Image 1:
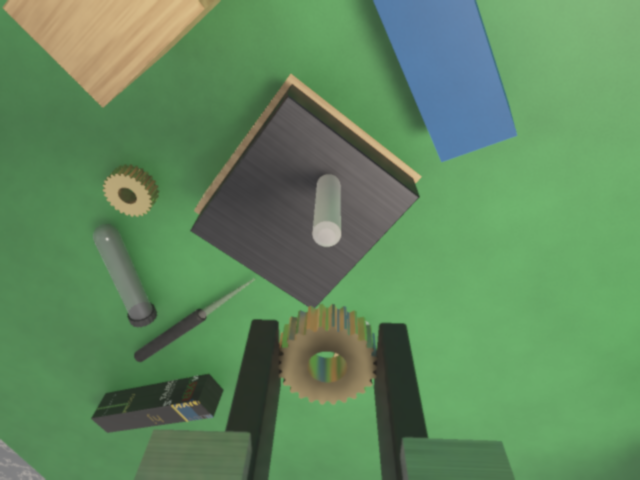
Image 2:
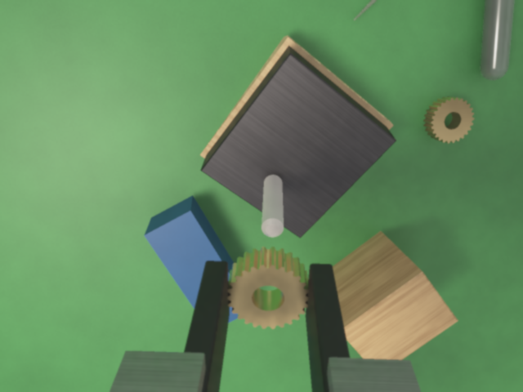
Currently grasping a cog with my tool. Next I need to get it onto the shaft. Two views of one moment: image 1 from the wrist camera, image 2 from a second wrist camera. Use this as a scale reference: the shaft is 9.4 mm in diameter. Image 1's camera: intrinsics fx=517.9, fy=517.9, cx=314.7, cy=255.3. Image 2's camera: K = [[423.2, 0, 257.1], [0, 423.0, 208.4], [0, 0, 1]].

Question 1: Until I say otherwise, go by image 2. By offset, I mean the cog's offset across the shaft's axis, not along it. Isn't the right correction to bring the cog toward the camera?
No
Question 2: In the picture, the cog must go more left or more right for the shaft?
More right
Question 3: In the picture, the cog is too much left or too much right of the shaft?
Too much left
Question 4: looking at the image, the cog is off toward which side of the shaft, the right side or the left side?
the left side
